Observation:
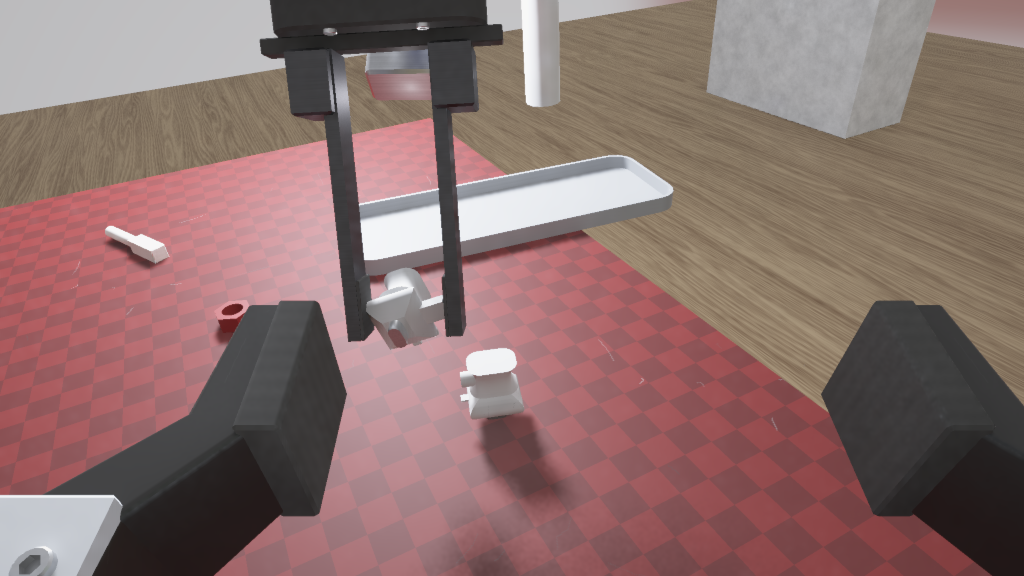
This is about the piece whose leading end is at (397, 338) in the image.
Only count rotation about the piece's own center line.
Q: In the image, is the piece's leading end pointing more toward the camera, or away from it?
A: Toward
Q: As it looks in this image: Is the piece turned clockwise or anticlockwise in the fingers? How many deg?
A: 17 degrees anticlockwise
